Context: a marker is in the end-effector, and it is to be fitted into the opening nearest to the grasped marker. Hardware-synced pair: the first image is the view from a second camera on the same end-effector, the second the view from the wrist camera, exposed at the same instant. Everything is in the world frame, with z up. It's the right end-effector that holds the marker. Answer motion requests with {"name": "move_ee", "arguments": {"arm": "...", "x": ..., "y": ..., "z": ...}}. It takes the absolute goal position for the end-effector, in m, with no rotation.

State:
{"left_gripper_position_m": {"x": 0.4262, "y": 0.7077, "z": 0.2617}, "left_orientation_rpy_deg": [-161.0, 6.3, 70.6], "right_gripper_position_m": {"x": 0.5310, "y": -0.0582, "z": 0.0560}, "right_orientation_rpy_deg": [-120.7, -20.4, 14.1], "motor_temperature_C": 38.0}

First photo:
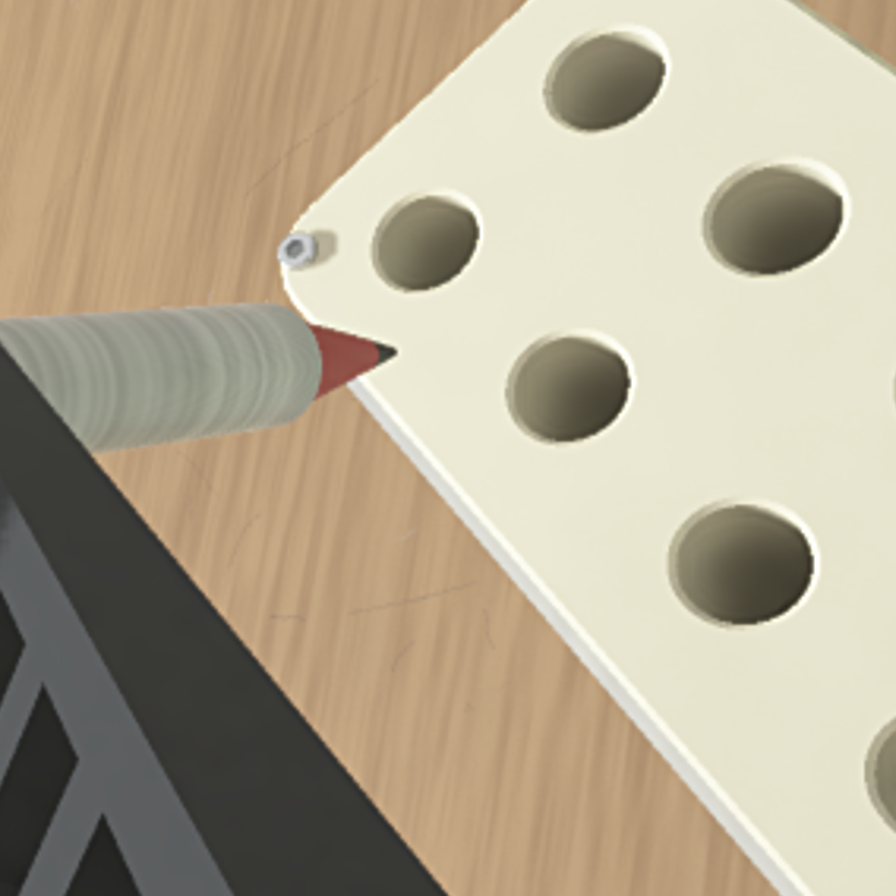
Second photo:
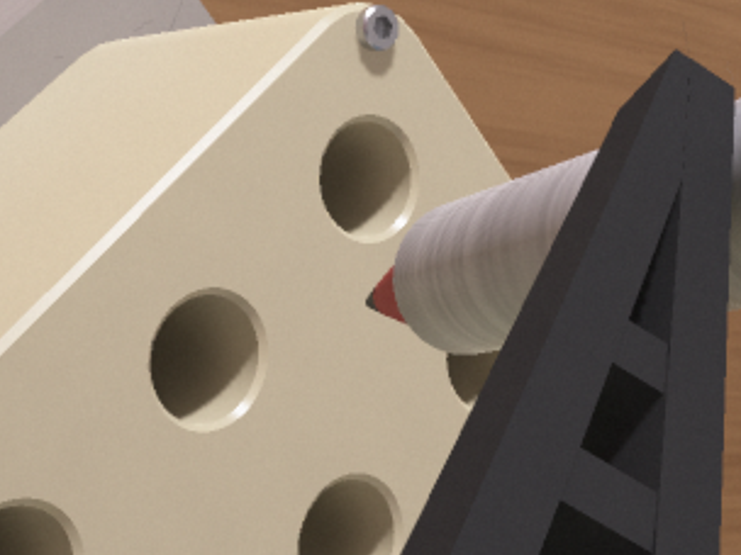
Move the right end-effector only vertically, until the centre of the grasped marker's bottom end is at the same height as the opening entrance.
{"name": "move_ee", "arguments": {"arm": "right", "x": 0.5310, "y": -0.0582, "z": 0.0198}}
